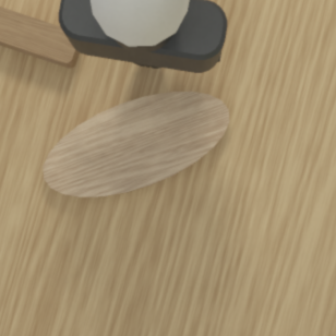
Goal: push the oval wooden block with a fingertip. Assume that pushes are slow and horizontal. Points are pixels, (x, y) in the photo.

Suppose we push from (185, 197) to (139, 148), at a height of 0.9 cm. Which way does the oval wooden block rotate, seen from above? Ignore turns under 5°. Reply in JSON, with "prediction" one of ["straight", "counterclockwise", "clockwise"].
{"prediction": "straight"}
